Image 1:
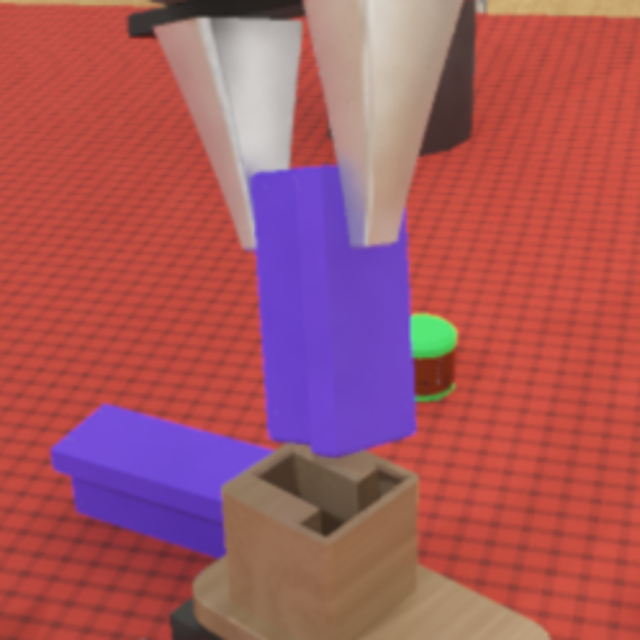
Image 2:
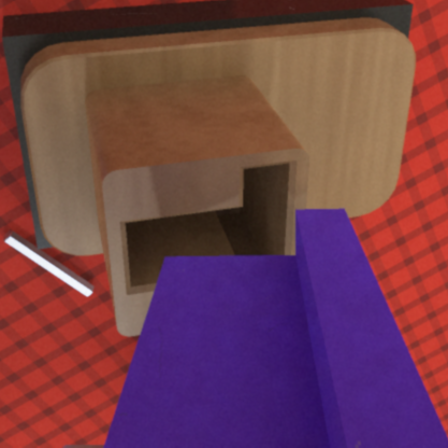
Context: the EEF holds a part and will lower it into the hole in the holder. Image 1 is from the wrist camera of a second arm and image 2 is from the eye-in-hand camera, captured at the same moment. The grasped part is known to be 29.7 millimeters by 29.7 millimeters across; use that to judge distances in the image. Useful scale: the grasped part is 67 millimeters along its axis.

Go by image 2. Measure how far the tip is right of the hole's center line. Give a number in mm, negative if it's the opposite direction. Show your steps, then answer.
Tip at (254, 291), hole at (210, 247)
Gap along the axis ≈ 14.3 mm
Pushed straight in, it lands at (232, 243)
Its miss has a component of 22.1 px right
Scale that way ≈ 5.34 px/mm
Offset = 22.1 / 5.34 = 4.1 mm
Answer: +4.1
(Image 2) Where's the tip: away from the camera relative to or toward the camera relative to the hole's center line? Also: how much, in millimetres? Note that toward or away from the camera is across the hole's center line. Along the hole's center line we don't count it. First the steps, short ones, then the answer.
Image 2: tip at (254, 291), hole at (210, 247)
Image 1: tip at (331, 442), hole at (319, 482)
Let g be the gap along the axis, d the offset away from image 2's camera, and s the offset to the right in image 2
s ≈ 4.1 mm
In image 2 it looks 9.8 mm out along the axis: 0.61 g + 0.79 d - 0.02 s = 9.8
In image 1 it looks 9.9 mm out along the axis: 0.81 g - 0.54 d - 0.23 s = 9.9
Solving: g = 14.3 mm, d = 1.4 mm
Answer: away, 1.4 mm
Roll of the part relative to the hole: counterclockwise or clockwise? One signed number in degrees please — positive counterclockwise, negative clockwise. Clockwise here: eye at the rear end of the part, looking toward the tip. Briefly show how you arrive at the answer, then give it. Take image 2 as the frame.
Across its tip, its midline runs from (175, 291) to (334, 290)
Matched to the hole, that would run from (175, 291) to (334, 290)
So it's rolled about 0°
Answer: 0
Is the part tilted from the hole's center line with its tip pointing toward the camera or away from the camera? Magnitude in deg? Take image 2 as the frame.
away, 20 deg
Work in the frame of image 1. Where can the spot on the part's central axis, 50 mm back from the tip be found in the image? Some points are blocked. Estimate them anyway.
(319, 239)
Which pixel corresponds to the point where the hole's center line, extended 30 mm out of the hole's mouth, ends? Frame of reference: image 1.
(316, 382)
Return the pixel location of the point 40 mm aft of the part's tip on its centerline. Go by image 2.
(256, 433)
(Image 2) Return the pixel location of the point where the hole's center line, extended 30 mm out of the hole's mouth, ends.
(256, 360)
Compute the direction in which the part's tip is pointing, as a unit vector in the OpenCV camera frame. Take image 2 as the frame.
[0.05, -0.27, 0.96]
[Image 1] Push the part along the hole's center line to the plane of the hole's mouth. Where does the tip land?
(332, 489)
